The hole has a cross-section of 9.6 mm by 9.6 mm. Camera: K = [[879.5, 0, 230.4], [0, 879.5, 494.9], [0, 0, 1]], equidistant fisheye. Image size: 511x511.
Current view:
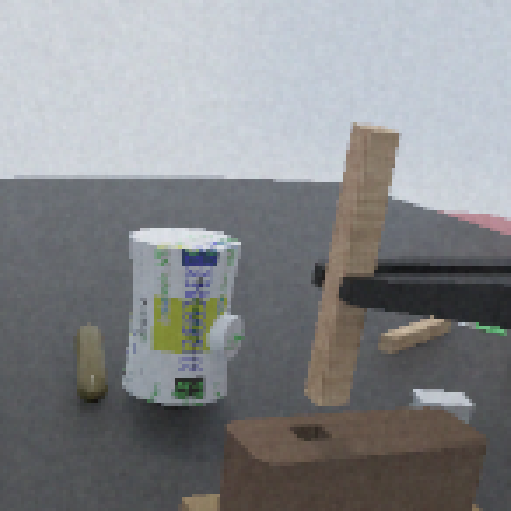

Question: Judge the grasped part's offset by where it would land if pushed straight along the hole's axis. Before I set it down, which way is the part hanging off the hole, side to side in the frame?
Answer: Right
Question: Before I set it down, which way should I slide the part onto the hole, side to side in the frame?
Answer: Left
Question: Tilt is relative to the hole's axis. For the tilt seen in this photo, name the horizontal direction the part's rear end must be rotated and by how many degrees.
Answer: Left, 3°
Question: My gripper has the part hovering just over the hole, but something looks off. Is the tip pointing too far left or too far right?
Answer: Too far left.
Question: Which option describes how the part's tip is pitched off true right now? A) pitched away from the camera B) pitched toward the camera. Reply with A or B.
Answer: A
